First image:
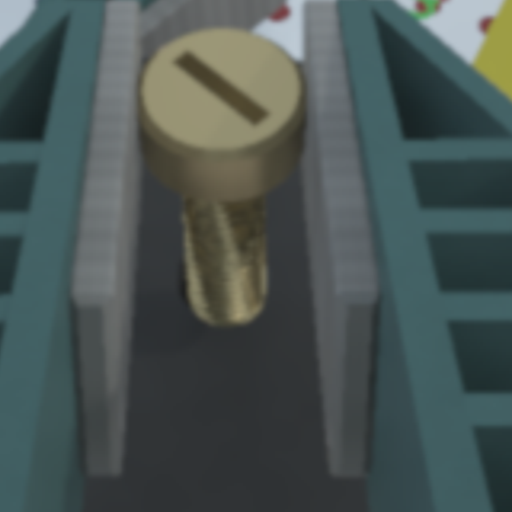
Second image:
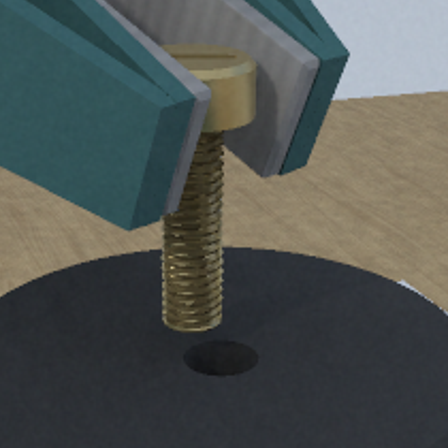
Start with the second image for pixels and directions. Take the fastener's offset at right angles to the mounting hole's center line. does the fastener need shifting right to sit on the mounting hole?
yes

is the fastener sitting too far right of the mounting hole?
no

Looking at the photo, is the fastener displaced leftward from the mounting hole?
Yes

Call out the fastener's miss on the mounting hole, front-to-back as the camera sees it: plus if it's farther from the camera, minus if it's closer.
+2.3 mm
